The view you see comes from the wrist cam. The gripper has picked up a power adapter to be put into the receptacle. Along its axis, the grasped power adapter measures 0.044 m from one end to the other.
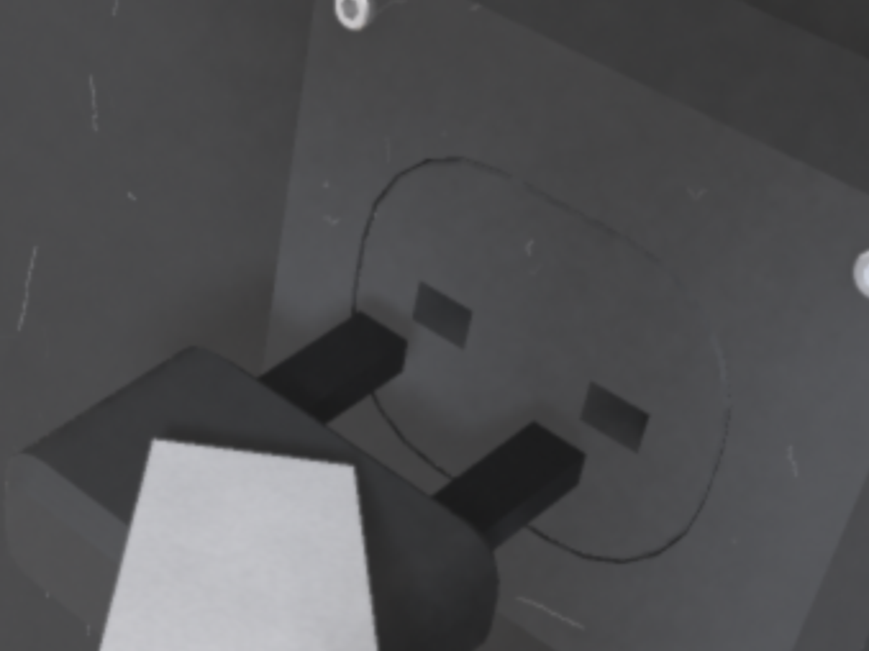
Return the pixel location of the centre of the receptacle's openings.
(525, 364)

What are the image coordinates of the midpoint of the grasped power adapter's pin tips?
(470, 393)

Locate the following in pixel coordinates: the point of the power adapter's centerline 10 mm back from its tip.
(402, 441)

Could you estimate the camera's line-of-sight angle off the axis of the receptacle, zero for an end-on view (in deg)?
43.7

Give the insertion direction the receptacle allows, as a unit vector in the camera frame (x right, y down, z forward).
[0.71, -0.45, 0.54]

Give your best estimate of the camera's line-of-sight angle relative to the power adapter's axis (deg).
50.3

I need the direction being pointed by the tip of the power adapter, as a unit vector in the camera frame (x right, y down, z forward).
[0.72, -0.52, 0.47]

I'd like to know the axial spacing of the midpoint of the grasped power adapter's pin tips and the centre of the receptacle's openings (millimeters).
9.9

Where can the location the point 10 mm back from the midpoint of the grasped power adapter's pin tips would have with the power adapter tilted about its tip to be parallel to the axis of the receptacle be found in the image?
(403, 432)

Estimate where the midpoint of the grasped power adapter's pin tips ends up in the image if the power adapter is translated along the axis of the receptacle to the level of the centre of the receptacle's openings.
(531, 356)

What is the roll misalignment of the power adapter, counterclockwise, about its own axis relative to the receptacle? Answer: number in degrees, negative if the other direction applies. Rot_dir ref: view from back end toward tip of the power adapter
-1.4

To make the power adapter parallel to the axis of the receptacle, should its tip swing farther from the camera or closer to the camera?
Farther

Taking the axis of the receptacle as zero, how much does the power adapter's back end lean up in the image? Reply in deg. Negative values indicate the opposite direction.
-3.5

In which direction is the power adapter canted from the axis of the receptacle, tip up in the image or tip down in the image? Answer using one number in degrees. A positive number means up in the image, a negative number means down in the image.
3.5

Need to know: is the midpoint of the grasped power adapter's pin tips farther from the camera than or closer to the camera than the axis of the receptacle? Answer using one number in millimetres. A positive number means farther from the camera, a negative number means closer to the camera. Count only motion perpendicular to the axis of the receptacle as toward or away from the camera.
-1.3

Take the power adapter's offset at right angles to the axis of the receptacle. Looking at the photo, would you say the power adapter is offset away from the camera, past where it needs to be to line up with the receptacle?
No

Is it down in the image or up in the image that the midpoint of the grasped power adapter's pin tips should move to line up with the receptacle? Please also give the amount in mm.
0.4 mm down

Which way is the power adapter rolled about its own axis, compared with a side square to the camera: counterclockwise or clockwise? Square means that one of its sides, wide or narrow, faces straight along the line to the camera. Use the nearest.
Counterclockwise
